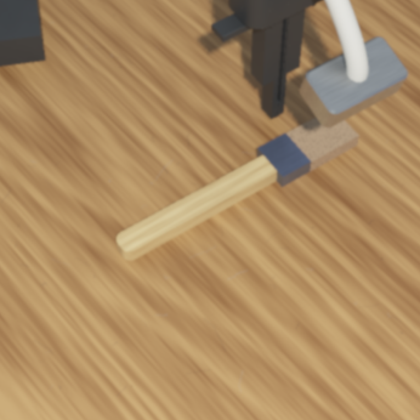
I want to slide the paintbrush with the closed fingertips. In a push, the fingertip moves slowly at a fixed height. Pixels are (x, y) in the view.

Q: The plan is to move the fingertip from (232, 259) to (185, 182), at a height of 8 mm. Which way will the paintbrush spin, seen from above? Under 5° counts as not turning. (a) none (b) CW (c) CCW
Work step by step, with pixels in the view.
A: In the view, it goes mostly up.
The center of mass is at (253, 176).
The push's line passes left of the center of mass.
Pushing up, left of the center of mass, turns it clockwise.
Answer: b
